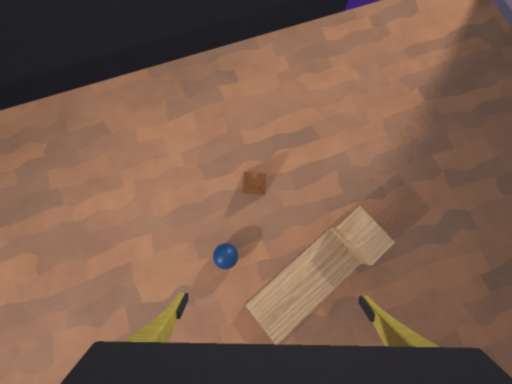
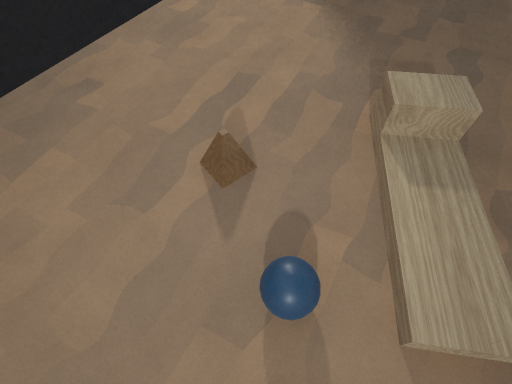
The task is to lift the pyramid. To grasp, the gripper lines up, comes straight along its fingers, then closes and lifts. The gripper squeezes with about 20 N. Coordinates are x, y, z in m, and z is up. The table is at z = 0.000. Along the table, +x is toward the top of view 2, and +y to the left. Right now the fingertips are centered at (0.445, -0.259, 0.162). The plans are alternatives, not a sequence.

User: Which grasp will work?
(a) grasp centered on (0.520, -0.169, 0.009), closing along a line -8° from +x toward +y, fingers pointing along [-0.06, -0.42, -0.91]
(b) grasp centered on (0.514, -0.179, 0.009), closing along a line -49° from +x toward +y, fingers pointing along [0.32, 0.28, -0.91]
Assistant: (b)
